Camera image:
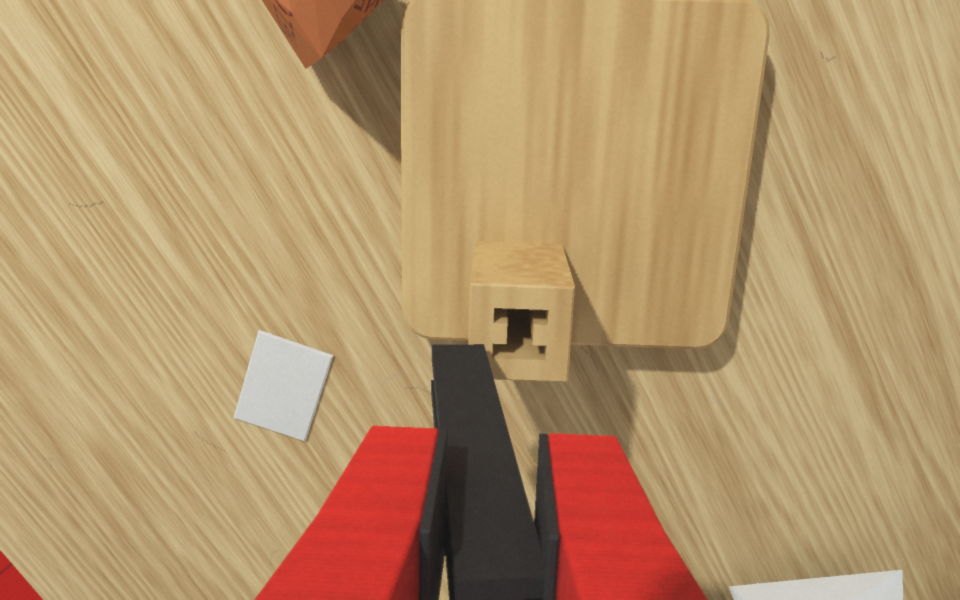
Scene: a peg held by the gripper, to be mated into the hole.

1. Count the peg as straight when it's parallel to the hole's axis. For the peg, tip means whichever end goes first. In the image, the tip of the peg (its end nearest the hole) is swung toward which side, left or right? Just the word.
left
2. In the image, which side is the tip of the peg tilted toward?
Left
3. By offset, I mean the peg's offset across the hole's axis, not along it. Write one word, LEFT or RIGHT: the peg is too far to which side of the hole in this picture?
LEFT
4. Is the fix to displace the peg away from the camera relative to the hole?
No
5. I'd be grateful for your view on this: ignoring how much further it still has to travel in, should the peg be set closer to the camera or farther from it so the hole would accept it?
closer
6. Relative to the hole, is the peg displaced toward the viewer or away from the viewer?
Away from the viewer
